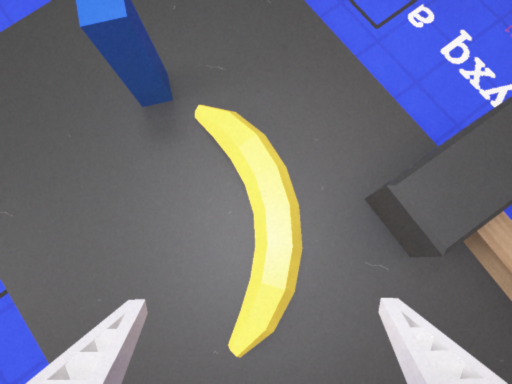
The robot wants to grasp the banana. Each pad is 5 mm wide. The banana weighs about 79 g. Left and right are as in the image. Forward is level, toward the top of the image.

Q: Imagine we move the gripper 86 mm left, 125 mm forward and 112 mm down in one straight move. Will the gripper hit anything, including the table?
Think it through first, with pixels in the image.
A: Path of the gripper's tip: (262, 305) to (132, 86)
Height above the table: 143 mm to 31 mm
Nothing is in the way.
Answer: No.

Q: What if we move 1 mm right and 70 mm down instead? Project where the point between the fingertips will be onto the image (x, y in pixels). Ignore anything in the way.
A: (264, 286)

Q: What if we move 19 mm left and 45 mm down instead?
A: (213, 291)
